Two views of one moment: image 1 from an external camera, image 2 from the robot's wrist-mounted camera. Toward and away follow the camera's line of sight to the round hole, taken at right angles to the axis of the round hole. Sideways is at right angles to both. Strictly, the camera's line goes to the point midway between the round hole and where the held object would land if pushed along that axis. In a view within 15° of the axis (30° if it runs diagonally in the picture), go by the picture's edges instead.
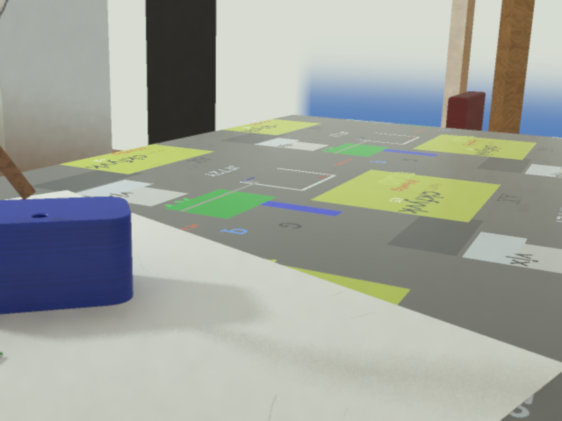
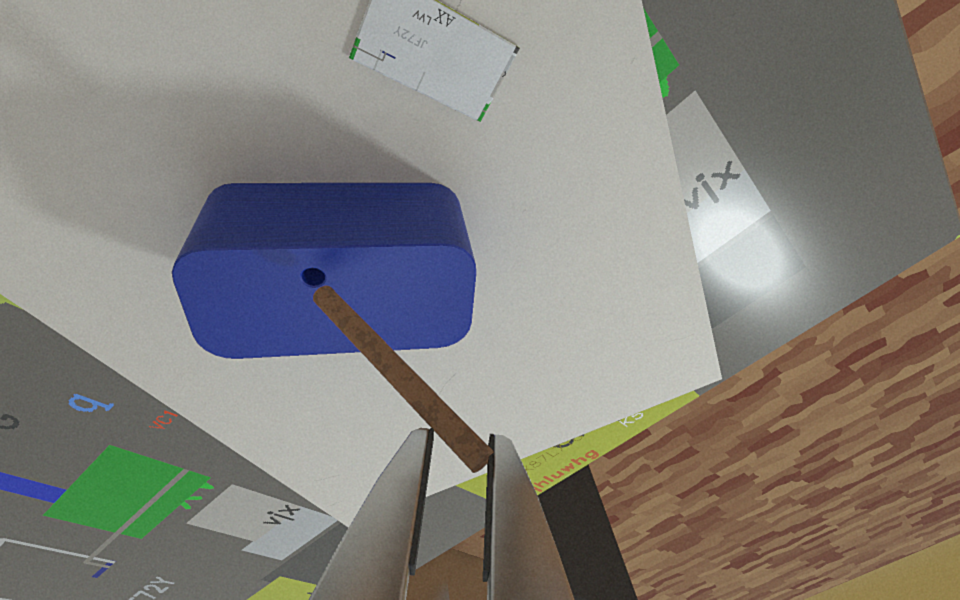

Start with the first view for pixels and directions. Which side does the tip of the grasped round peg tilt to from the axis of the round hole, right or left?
right
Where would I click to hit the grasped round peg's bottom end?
[29, 195]
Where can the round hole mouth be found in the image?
[39, 215]
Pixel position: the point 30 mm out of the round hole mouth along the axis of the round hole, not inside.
[35, 152]
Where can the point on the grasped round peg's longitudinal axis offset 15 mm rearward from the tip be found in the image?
[8, 168]
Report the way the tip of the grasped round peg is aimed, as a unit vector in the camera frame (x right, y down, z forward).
[0.50, 0.80, 0.34]
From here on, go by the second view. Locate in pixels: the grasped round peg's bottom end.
[323, 295]
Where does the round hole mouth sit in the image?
[313, 277]
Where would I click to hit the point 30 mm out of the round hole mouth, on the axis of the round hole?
[303, 343]
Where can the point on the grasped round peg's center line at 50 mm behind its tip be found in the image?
[422, 398]
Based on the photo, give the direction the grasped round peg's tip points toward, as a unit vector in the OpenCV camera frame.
[-0.66, -0.53, 0.54]
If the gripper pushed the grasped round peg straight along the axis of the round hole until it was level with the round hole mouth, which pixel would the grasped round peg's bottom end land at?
[325, 275]
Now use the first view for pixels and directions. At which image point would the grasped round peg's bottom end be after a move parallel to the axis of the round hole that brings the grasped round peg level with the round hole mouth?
[31, 216]
